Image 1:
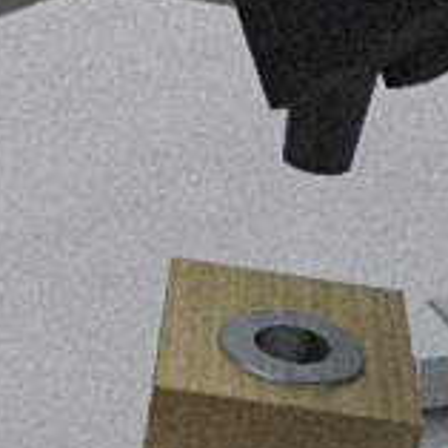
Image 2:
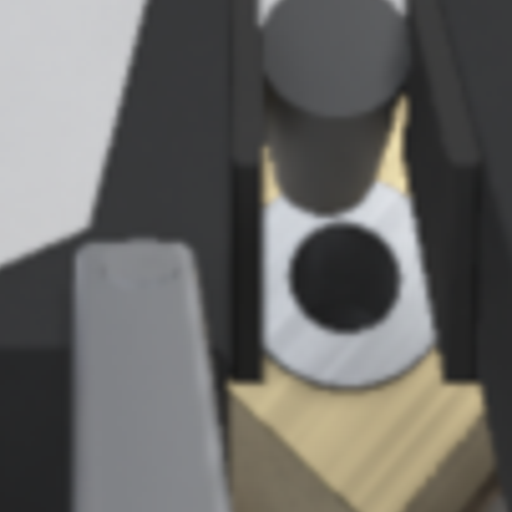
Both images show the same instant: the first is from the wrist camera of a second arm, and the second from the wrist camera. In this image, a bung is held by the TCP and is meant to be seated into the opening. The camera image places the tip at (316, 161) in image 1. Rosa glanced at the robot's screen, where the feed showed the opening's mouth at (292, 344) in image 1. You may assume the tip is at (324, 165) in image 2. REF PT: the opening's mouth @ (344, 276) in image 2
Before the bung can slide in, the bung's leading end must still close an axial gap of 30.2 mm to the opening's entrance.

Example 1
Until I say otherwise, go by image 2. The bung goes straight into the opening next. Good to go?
Not yet. Shift the bung 3.1 mm to the right and 0.8 mm further from the camera. Then guide it straight in.
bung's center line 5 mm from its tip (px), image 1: (323, 128)
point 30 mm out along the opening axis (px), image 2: (358, 162)
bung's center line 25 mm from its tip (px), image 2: (335, 44)
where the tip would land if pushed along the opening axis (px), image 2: (314, 280)
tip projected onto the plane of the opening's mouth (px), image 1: (279, 349)
